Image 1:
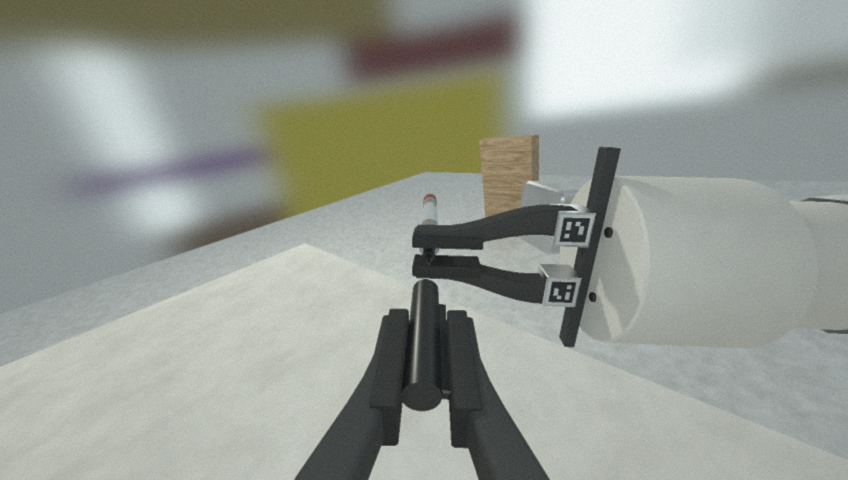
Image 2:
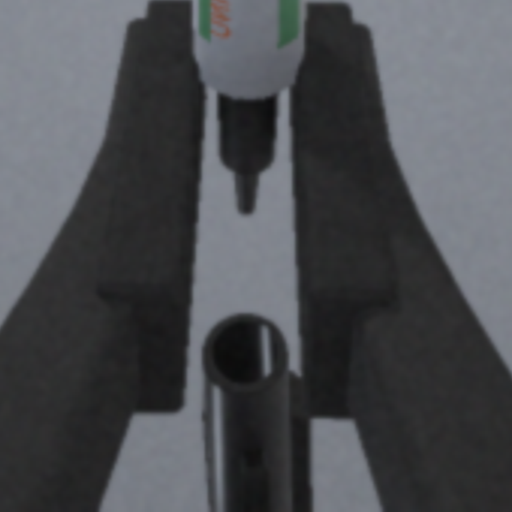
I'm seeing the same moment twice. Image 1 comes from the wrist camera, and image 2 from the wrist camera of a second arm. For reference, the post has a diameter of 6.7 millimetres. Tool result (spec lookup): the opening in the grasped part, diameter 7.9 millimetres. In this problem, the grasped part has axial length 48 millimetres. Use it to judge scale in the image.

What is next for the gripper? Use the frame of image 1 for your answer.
Swing the grasped part's rear end 2° toward the viewer, pivoting on its leading end. Move the grasped part 1.0 mm to the right. Then push it straight on.
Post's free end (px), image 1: (428, 263)
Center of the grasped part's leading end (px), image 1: (425, 289)
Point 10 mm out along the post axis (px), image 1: (428, 273)
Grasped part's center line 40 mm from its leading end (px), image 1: (422, 371)
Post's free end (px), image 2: (246, 208)
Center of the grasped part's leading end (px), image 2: (244, 351)
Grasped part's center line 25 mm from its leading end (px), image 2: (251, 487)
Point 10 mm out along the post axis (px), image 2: (245, 275)
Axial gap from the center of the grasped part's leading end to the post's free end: 23.5 mm
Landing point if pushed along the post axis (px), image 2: (247, 200)
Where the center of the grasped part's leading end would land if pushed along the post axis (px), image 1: (426, 263)
